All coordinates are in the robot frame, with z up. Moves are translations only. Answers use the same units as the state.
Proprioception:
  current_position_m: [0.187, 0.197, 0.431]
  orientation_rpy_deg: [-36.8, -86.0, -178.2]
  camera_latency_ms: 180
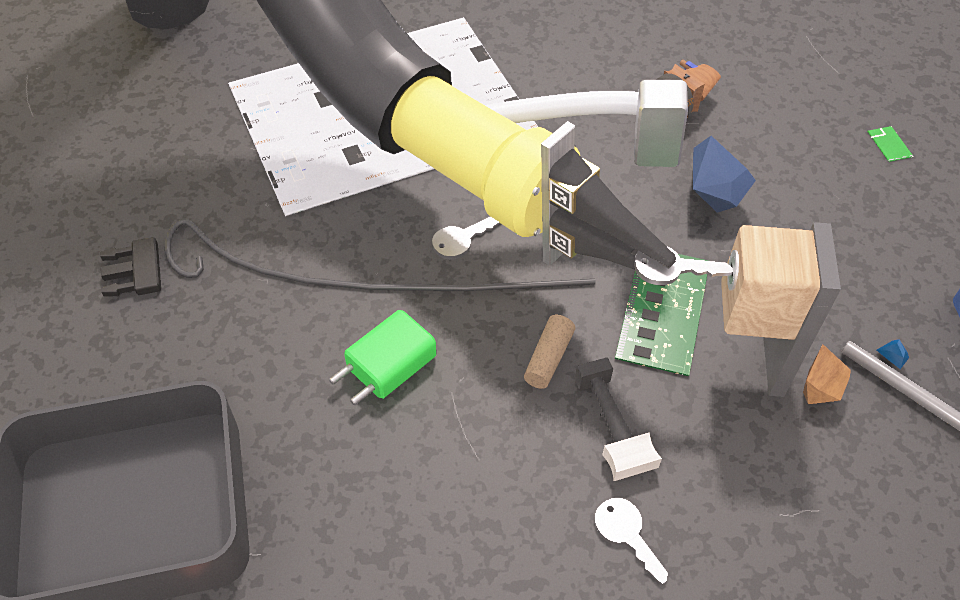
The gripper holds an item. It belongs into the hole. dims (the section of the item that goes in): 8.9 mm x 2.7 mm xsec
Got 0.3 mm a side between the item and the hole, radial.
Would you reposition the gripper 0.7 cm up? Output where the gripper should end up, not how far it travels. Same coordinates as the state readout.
[0.187, 0.197, 0.438]
